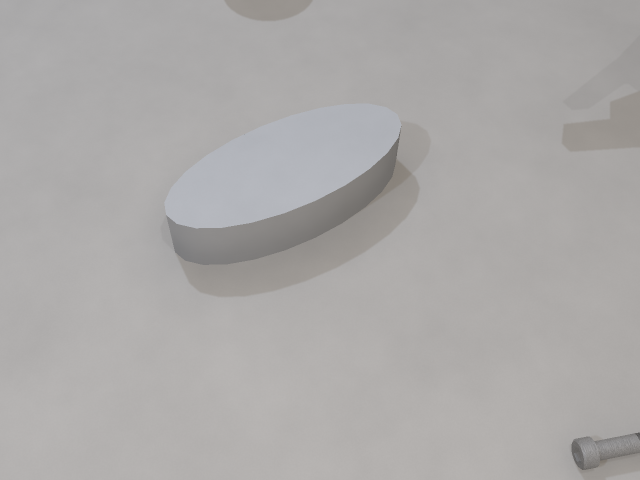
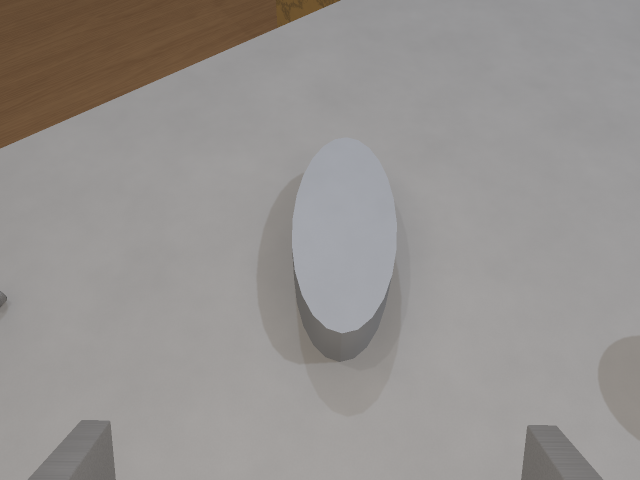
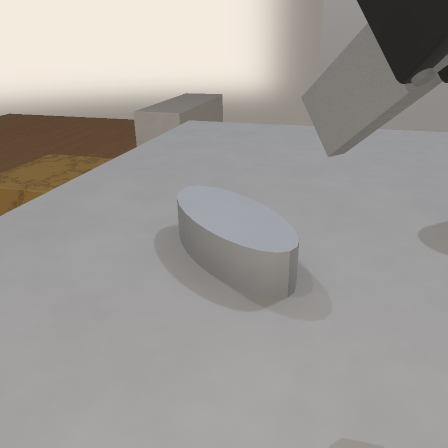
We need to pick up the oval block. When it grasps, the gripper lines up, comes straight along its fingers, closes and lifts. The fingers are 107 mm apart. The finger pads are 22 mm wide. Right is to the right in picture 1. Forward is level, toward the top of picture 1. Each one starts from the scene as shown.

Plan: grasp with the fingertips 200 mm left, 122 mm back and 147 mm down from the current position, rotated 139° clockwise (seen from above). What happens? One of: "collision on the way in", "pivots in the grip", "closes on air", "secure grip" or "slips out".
collision on the way in

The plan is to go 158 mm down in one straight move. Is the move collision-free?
No

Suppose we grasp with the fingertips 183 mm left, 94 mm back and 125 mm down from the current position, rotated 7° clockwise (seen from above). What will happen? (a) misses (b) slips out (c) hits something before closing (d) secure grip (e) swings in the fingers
d

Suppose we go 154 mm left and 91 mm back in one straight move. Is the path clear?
Yes

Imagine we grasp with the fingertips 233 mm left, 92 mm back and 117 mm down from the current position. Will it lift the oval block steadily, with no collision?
No.

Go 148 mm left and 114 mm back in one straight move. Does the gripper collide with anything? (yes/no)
no

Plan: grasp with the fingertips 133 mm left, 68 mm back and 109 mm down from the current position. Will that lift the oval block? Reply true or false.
true

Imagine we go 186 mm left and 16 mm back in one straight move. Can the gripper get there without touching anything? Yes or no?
Yes

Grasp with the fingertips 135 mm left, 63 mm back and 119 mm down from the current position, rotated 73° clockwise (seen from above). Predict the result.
A finger hits the oval block on the way in.
